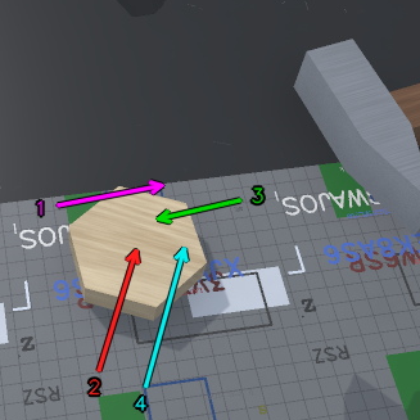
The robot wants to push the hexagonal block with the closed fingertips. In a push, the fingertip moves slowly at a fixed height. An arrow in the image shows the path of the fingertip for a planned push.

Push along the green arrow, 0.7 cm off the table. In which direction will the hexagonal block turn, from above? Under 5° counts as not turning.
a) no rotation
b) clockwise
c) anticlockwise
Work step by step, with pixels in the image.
The push goes from [239, 200] to [158, 218].
In the image, it goes mostly left.
The center of mass is at [135, 251].
The push's line passes above the center of mass.
Pushing left, above the center of mass, turns it counterclockwise.
Answer: c
